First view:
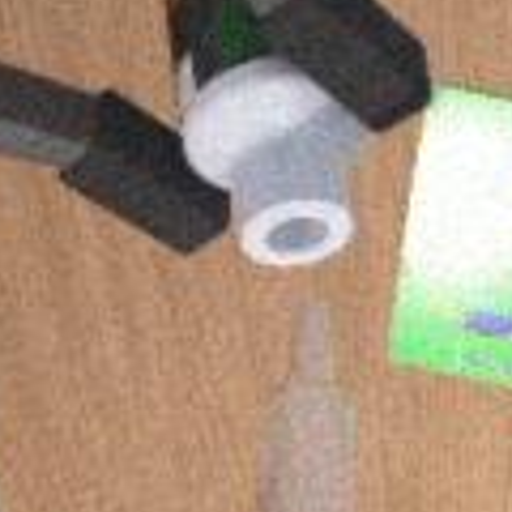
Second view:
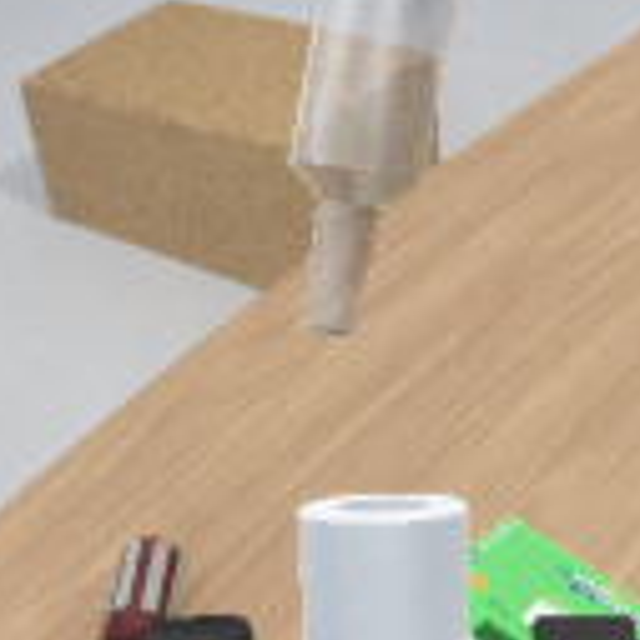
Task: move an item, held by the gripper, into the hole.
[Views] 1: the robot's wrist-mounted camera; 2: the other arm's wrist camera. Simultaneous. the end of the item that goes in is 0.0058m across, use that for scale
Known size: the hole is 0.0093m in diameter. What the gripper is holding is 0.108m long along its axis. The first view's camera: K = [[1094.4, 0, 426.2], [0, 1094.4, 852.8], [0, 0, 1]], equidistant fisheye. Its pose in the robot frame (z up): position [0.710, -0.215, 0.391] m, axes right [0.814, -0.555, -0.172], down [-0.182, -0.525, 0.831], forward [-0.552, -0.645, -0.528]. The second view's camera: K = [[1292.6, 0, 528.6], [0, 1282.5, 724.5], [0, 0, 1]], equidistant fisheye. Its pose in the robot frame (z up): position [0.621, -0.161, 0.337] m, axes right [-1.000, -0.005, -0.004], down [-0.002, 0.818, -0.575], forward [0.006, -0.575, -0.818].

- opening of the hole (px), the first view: (297, 235)
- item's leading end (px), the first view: (310, 306)
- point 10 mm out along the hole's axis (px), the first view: (308, 291)
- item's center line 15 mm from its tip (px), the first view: (307, 409)
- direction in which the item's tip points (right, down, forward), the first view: [0.00, -1.00, -0.01]
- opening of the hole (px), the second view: (383, 505)
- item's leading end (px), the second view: (328, 330)
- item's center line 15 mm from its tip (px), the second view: (356, 167)
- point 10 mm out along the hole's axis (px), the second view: (381, 401)
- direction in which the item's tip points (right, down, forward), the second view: [-0.19, 0.91, 0.37]
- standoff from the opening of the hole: 0.0169 m
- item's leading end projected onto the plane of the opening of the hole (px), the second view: (333, 515)
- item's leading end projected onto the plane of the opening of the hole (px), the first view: (291, 207)
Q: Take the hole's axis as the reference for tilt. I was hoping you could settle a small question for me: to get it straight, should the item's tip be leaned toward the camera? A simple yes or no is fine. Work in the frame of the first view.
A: No
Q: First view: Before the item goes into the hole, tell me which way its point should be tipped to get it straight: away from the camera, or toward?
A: Away
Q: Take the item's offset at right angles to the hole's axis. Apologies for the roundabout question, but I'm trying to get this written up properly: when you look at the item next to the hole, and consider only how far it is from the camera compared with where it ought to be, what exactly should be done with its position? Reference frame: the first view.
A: Move it farther from the camera
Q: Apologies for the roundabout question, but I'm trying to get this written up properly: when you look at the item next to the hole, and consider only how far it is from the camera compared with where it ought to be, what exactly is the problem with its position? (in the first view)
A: It's too close to the camera
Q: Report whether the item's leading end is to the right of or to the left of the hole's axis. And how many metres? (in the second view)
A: left, 0.0047 m
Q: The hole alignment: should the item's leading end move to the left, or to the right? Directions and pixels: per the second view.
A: right
